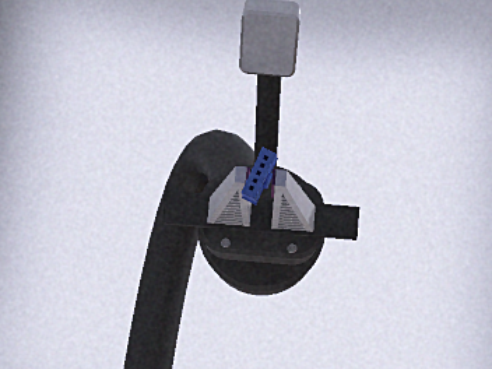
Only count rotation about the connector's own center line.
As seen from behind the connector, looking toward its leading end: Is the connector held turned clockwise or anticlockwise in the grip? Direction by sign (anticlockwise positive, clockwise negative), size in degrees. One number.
21
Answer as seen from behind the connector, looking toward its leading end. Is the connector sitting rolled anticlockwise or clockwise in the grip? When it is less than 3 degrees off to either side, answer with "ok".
Anticlockwise
